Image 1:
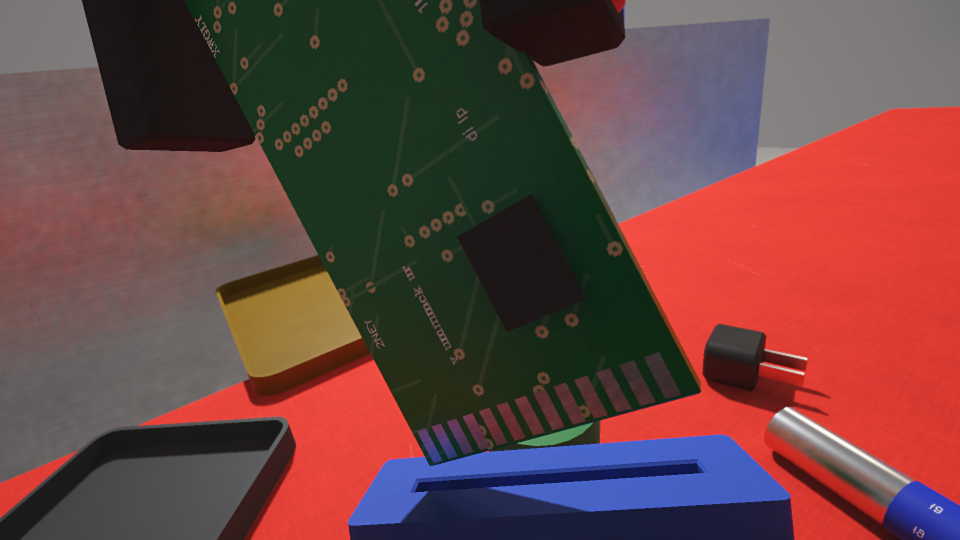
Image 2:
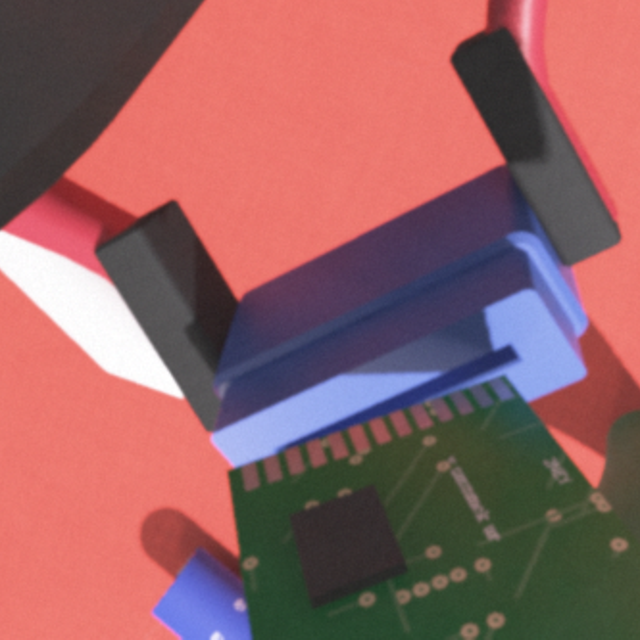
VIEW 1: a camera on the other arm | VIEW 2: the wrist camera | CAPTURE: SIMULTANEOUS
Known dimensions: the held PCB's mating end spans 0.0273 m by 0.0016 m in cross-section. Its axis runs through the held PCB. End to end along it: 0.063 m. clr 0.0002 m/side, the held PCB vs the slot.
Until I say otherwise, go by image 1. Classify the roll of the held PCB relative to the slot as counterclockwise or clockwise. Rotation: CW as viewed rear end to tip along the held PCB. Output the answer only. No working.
clockwise
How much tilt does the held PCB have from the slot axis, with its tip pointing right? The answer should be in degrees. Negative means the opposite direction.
21
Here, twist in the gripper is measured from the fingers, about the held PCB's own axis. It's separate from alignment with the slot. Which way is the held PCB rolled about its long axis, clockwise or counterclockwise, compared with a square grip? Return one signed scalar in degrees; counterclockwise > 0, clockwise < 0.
2
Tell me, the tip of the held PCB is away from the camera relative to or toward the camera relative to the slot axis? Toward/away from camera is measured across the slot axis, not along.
toward
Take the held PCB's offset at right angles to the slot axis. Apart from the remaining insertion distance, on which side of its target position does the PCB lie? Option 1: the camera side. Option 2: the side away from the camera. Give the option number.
1
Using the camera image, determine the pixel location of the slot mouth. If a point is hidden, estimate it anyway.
[553, 475]
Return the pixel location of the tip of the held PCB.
[547, 431]
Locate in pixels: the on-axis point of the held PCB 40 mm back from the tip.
[338, 33]
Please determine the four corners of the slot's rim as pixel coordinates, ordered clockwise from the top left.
[418, 479], [696, 460], [704, 471], [413, 490]
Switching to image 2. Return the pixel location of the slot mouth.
[393, 406]
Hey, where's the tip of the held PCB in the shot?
[371, 426]
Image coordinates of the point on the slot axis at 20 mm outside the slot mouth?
[386, 585]
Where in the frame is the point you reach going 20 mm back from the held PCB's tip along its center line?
[441, 580]
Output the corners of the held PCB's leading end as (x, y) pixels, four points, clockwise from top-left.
[225, 468], [504, 372], [506, 386], [229, 483]
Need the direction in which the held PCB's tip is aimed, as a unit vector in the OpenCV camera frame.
[-0.28, -0.21, 0.94]
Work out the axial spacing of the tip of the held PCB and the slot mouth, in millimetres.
6.1 mm
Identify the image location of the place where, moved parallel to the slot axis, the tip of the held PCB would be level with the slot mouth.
[375, 381]
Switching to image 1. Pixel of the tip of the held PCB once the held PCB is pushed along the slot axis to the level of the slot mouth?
[554, 497]
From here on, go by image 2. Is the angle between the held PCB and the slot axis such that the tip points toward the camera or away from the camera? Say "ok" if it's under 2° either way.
away
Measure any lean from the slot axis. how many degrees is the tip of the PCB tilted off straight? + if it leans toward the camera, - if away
-12°
